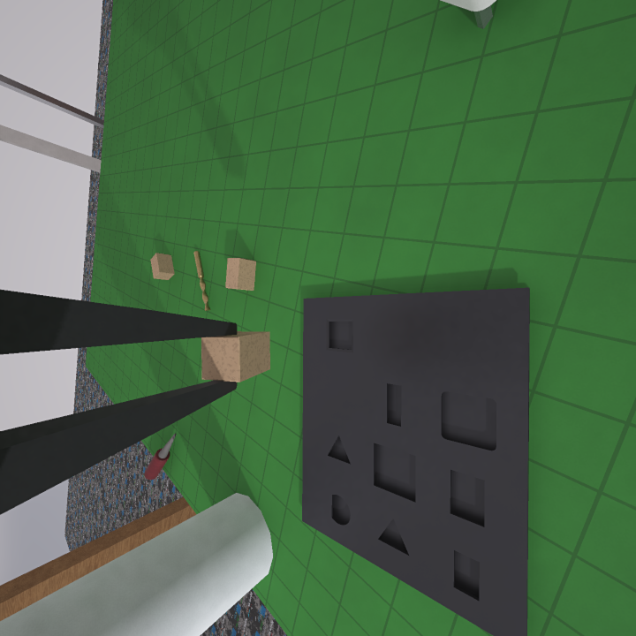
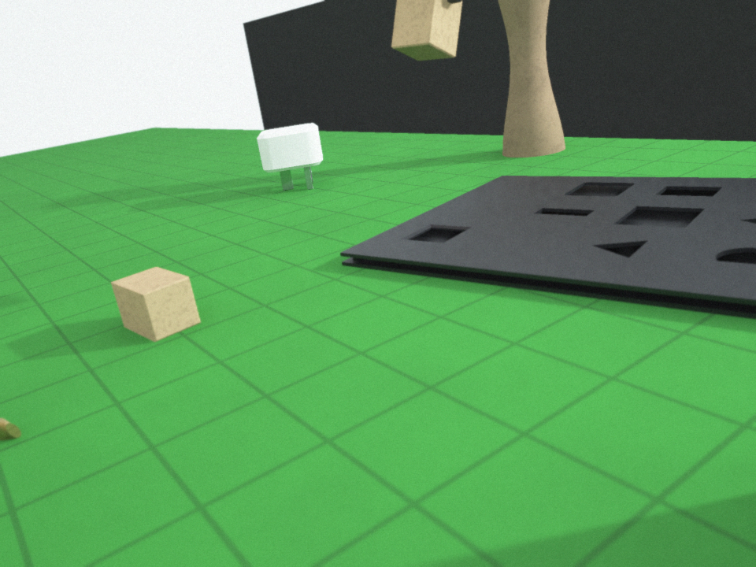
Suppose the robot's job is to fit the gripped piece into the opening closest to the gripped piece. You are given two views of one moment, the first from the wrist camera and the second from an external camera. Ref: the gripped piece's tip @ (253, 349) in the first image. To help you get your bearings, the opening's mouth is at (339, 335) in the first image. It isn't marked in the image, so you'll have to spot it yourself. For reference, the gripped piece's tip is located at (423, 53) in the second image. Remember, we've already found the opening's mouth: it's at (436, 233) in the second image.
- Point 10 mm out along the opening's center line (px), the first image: (331, 335)
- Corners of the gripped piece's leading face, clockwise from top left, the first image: (238, 332), (269, 332), (269, 367), (239, 366)
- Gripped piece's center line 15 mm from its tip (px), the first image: (238, 353)
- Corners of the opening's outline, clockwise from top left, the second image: (405, 238), (430, 225), (466, 228), (442, 241)
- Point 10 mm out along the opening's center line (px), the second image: (433, 212)
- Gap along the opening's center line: 80.2 mm
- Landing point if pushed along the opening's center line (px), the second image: (443, 233)
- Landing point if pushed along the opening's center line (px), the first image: (339, 340)
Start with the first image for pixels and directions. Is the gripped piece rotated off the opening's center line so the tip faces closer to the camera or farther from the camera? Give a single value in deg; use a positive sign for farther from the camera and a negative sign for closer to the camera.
+21
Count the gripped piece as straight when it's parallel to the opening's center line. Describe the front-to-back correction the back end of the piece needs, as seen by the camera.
Leaning away from the camera
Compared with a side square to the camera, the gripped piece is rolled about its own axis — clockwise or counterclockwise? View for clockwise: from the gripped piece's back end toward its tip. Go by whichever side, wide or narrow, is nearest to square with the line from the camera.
Clockwise
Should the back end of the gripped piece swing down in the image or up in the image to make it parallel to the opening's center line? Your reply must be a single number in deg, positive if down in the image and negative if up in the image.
-4
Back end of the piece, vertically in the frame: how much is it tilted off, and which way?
4°, down
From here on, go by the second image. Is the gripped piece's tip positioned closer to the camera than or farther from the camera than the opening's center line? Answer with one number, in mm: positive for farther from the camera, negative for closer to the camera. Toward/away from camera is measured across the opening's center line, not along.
-2.3
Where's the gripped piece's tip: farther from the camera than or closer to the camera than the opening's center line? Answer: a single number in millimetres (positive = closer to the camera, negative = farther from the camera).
+2.3
